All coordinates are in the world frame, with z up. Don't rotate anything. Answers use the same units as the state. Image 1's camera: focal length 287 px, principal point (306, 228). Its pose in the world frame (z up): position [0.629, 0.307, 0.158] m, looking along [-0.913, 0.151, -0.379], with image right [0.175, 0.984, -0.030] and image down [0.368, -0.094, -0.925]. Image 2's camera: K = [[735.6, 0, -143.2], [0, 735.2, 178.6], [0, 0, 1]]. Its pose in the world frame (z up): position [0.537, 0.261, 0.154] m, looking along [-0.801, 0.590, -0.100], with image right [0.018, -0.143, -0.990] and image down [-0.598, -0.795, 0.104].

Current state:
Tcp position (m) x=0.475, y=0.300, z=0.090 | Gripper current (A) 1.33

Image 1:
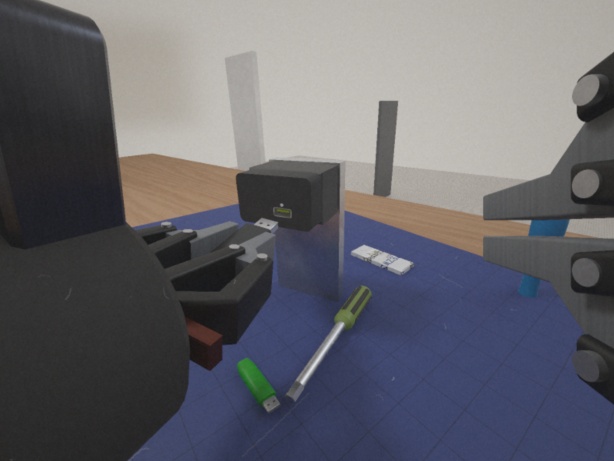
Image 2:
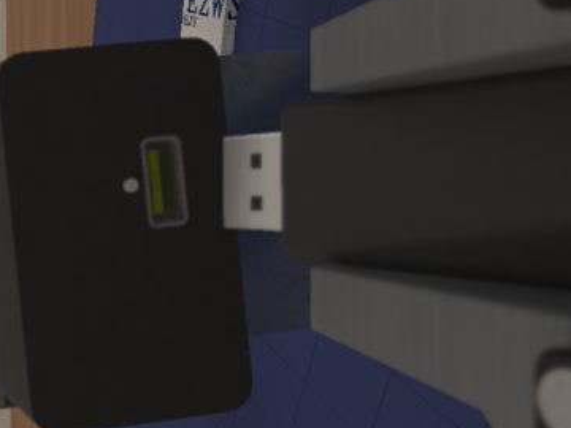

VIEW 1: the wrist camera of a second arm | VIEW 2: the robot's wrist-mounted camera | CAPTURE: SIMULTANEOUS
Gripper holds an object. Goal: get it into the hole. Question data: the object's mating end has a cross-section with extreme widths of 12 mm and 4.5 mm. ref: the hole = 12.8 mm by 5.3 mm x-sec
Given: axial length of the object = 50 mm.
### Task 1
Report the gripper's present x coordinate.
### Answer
0.475

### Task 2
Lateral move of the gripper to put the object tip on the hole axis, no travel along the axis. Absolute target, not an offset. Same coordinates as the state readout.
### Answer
x=0.475, y=0.300, z=0.092
